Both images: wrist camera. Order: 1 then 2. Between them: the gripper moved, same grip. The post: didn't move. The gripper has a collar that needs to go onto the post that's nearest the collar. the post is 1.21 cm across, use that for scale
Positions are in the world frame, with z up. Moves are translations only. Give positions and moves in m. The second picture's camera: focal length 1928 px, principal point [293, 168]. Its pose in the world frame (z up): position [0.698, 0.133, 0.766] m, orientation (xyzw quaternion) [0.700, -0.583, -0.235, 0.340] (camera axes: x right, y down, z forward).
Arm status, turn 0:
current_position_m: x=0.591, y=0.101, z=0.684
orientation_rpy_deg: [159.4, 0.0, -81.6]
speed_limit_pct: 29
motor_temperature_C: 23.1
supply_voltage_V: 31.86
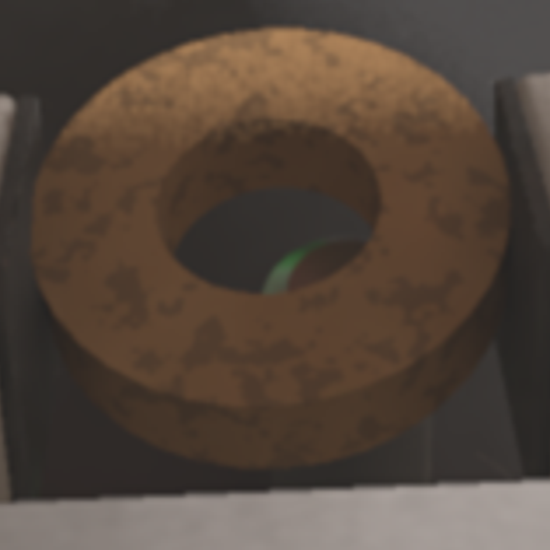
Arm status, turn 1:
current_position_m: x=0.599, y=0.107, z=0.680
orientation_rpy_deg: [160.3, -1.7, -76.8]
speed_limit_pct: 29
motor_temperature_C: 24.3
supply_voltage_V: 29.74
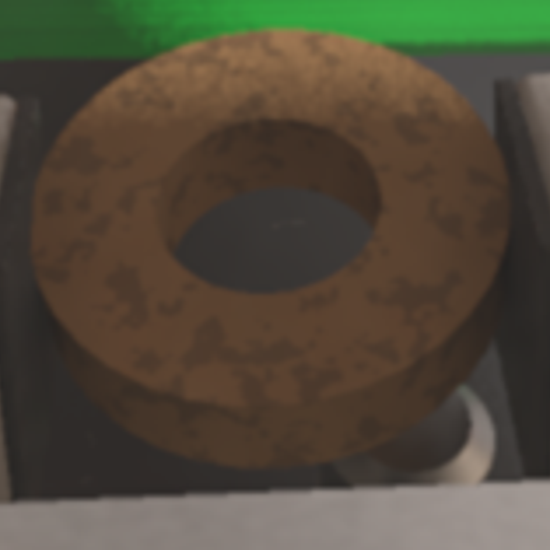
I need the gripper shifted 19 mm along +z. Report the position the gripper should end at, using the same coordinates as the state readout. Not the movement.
x=0.599, y=0.107, z=0.699
